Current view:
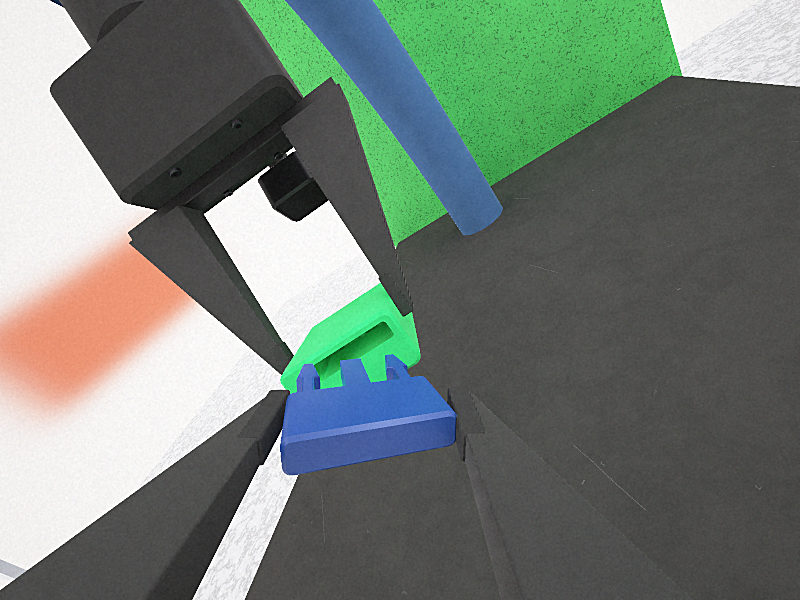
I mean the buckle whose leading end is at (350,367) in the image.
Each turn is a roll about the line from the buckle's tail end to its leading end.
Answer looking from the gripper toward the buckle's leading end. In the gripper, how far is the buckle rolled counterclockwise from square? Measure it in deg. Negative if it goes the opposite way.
1
